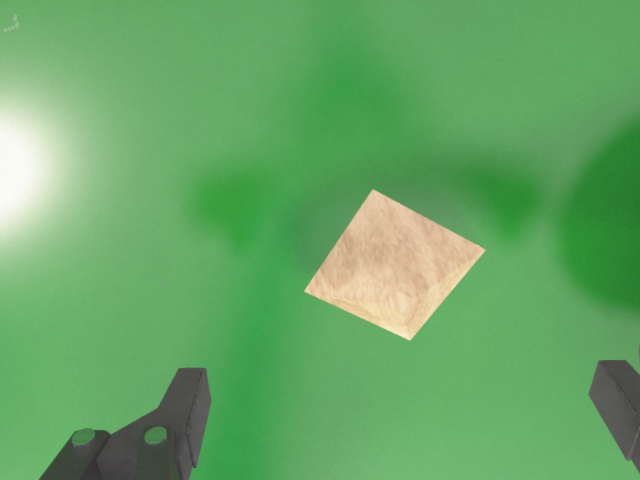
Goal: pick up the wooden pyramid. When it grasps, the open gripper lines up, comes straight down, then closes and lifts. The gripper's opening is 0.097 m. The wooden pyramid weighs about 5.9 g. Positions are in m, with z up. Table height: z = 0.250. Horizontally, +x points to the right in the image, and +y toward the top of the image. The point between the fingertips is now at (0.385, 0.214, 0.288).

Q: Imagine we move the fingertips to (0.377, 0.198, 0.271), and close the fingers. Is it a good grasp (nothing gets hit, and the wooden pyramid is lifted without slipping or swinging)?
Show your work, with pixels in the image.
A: Open fingertips: (199, 383) and (528, 377)
Their height above the table: 0.021 m
Way in: clear.
Between the pads: nothing. They close 0.015 m short of it.
Answer: No.
